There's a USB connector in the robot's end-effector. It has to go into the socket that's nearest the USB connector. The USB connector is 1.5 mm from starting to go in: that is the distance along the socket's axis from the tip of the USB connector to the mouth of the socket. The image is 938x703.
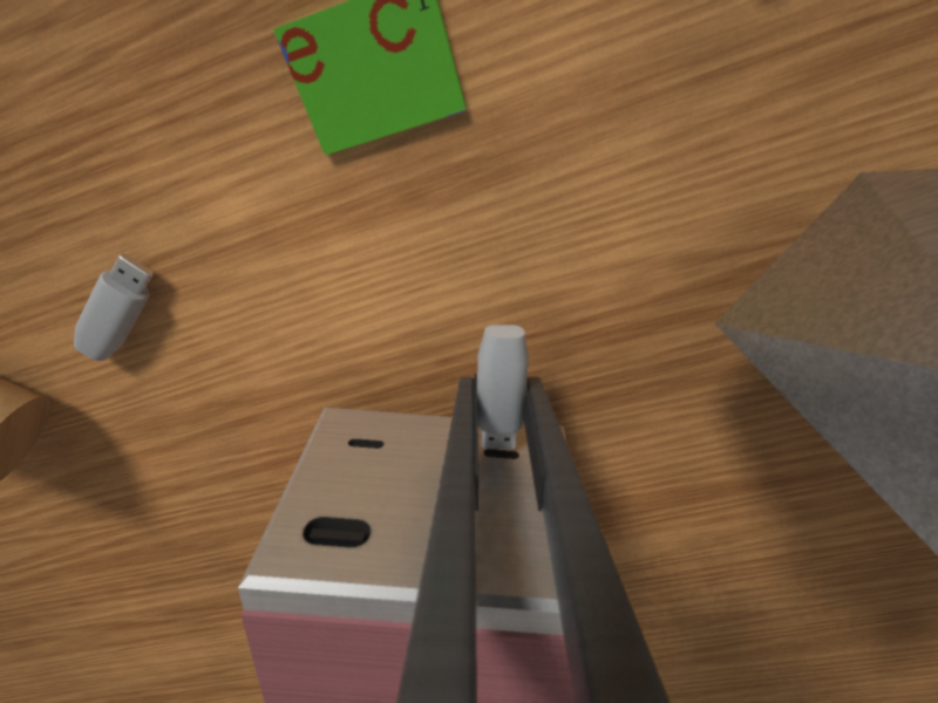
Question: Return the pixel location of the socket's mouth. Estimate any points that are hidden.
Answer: [501, 453]
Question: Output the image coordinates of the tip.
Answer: [498, 446]
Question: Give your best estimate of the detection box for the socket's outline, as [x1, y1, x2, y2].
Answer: [483, 448, 519, 459]
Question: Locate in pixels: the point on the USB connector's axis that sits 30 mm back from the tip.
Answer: [504, 337]
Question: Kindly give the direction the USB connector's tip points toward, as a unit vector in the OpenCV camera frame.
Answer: [-0.01, 0.86, 0.51]
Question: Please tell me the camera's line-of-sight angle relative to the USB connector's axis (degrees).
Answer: 49°
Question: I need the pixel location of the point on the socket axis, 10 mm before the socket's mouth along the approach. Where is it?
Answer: [505, 421]
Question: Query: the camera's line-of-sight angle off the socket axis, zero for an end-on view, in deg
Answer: 49°
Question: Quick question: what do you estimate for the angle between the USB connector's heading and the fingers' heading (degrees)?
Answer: 86°
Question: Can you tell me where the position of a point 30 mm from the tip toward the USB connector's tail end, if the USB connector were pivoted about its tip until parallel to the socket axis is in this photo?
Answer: [511, 338]
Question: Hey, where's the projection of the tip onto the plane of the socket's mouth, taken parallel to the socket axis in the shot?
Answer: [497, 451]
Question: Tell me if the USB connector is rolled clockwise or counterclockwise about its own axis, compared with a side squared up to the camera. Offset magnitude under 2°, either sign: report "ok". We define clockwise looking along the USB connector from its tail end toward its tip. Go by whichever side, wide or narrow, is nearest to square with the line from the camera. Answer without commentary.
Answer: Counterclockwise
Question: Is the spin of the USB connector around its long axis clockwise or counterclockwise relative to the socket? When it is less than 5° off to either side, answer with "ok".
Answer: ok
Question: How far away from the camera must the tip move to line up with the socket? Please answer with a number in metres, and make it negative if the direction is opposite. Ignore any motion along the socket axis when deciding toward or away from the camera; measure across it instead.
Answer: -0.0008
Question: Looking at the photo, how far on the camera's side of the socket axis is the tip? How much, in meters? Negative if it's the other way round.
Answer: -0.0008
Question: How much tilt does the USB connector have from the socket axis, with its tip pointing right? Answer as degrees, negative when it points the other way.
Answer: +3
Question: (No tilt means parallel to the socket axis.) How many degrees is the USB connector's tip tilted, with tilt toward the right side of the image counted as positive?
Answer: 3°
